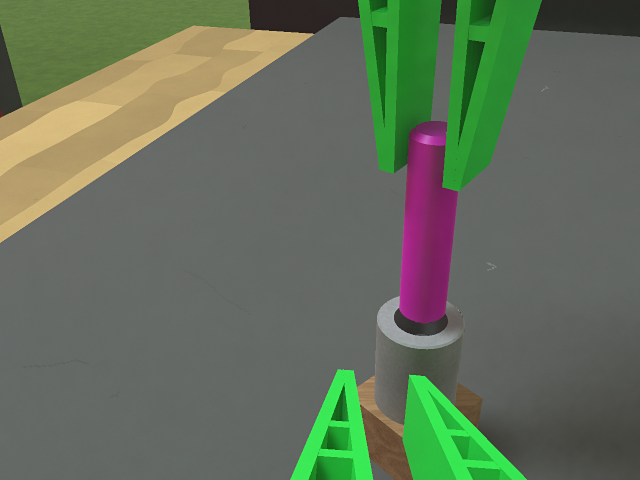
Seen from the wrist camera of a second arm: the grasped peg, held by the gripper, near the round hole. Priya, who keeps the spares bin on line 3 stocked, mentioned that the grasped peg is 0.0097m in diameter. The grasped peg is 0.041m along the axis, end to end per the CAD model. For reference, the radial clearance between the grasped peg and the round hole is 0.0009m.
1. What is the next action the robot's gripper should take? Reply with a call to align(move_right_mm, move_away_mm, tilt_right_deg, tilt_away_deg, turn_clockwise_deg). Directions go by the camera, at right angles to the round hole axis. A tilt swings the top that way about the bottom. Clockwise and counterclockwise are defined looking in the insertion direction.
align(-0.2, -0.2, 0, 0, 0)
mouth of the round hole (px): (420, 318)
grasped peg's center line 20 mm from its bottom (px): (428, 231)
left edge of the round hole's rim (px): (393, 315)
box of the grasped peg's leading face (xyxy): [404, 301, 439, 323]
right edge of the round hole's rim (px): (447, 321)
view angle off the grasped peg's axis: 52°
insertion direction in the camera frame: [0.02, 0.85, 0.53]
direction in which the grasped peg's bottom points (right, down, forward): [0.02, 0.85, 0.53]
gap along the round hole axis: 1.6 mm
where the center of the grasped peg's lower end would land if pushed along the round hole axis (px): (421, 318)
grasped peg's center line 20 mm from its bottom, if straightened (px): (428, 231)
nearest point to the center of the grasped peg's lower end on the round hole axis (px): (421, 312)
